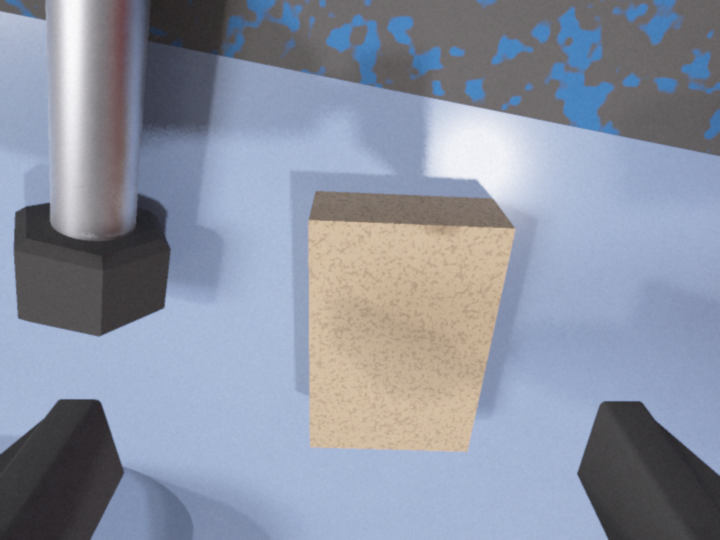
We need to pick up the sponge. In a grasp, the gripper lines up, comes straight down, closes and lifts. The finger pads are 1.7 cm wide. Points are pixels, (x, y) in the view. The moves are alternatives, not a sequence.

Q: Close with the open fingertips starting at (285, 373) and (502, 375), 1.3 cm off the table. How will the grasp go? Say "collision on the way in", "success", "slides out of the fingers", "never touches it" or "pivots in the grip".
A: success

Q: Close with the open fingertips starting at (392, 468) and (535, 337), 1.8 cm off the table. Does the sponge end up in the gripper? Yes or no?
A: No

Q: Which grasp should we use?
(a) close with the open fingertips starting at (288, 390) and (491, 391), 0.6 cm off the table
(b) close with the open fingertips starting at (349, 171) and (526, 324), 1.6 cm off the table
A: (a)

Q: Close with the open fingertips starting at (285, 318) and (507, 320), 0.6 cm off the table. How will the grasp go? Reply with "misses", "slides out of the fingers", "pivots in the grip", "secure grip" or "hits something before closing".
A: secure grip

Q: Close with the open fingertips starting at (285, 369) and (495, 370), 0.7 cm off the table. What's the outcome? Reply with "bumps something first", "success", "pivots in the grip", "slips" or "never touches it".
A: success

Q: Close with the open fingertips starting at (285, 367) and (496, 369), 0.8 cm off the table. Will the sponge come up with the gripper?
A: Yes
